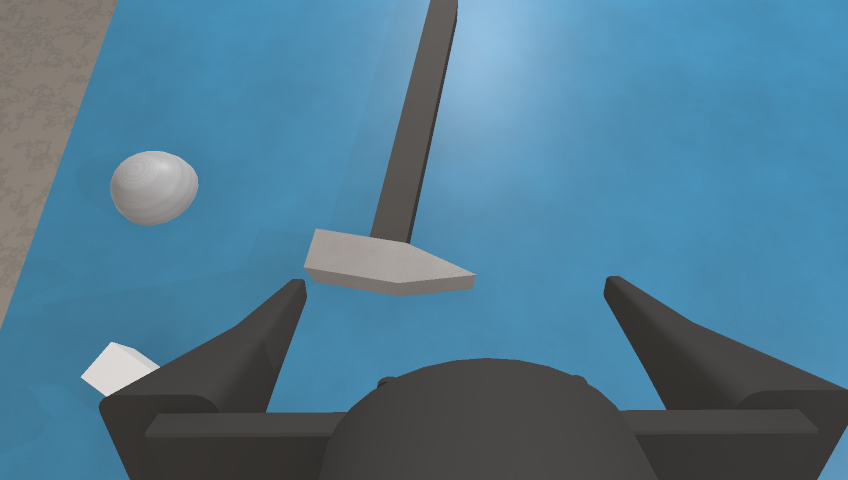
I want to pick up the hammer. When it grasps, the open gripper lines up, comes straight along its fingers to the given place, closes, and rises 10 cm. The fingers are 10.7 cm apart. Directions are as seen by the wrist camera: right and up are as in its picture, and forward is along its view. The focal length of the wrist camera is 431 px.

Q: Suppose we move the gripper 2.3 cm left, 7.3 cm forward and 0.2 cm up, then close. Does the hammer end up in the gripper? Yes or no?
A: Yes

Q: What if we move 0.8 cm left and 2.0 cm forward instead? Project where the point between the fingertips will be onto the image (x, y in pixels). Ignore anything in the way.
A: (431, 281)

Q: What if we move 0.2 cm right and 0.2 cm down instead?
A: (462, 294)
